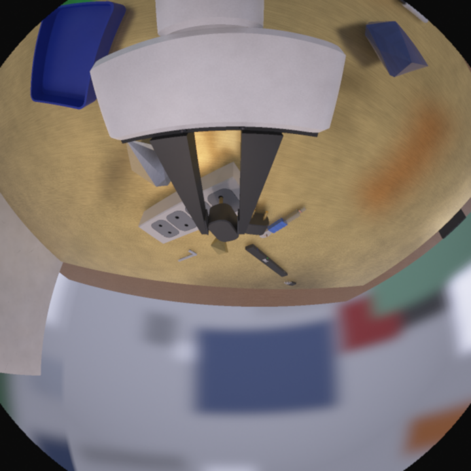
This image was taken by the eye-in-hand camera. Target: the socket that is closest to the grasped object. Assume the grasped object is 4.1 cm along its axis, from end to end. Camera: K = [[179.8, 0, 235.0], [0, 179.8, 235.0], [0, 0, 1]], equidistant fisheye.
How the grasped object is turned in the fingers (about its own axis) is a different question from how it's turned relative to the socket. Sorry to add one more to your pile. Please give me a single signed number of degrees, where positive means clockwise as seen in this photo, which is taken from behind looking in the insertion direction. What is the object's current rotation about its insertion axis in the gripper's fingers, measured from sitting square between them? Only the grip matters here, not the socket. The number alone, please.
-24
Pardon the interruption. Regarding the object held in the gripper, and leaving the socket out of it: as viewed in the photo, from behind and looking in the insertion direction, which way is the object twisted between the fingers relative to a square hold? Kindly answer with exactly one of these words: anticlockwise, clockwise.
anticlockwise
